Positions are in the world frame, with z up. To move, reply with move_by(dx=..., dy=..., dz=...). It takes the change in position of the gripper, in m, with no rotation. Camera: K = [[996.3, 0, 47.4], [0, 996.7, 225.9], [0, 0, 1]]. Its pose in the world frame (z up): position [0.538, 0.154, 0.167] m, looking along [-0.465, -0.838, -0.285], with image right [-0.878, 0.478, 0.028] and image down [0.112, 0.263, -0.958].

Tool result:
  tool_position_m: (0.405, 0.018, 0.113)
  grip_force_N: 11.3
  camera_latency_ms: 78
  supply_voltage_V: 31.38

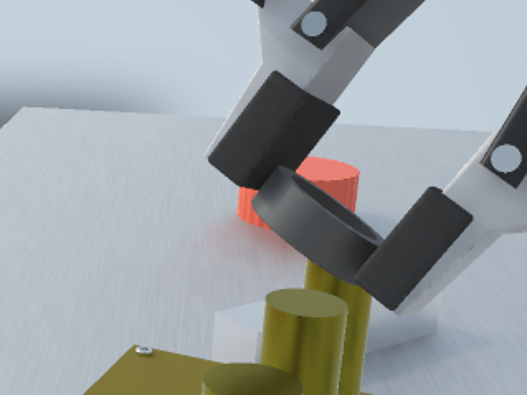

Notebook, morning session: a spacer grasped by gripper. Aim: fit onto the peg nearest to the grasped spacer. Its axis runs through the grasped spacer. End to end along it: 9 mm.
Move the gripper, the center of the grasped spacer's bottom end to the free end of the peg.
move_by(dx=-0.006, dy=-0.004, dz=-0.015)
